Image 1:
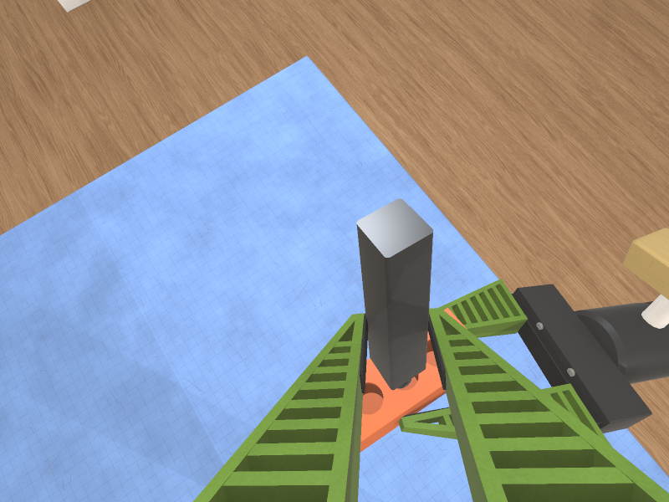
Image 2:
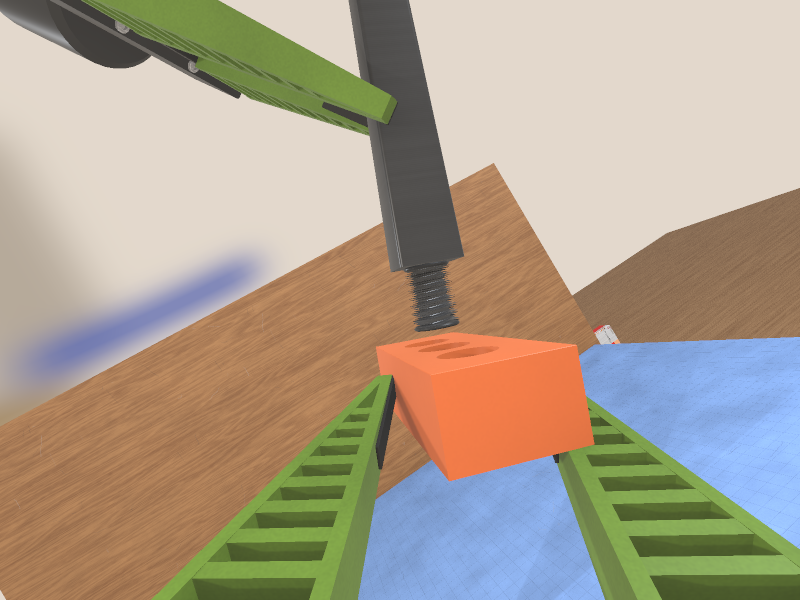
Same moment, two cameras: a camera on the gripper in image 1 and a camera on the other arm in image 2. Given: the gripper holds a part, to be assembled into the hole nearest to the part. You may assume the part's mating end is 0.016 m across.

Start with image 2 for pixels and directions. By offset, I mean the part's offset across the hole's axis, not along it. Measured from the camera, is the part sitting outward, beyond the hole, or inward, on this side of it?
Outward
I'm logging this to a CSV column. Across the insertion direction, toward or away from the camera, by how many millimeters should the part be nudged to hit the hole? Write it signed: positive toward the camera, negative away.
3
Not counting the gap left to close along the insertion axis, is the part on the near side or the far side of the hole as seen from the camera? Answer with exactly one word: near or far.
far
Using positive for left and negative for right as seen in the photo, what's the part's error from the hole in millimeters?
+1 mm
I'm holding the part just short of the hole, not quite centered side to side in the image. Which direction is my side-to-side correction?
Rightward.
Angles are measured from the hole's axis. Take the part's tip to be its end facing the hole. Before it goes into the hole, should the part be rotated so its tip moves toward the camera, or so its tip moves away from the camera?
It should be rotated so its tip moves toward the camera.
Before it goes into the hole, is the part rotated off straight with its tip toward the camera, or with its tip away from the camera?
It's rotated with its tip away from the camera.
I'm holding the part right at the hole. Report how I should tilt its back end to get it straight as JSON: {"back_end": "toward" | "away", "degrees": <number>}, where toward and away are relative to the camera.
{"back_end": "away", "degrees": 2}
